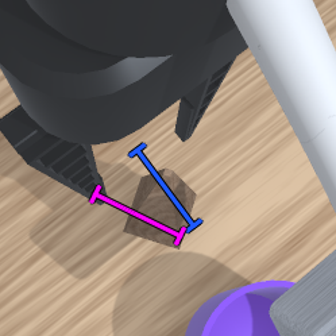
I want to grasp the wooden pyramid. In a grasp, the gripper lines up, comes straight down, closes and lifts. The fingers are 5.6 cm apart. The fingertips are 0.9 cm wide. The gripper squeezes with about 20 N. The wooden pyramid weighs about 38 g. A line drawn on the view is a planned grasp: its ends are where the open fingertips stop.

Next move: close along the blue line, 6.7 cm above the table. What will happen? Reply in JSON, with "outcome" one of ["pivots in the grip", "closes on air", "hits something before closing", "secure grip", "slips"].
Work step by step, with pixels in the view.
Open fingertips: (137, 150) and (193, 225)
Way in: clear.
The fingers overlap it by 2.5 cm from their tips.
Width at the pads: 1.9 cm
Once gripped, the pads press on it about 15° from head-on.
Weight: about 38 g
Center of mass: (161, 204), 0.0 cm horizontally from the middle of where it's gripped
The pads can hold that.
Answer: {"outcome": "secure grip"}
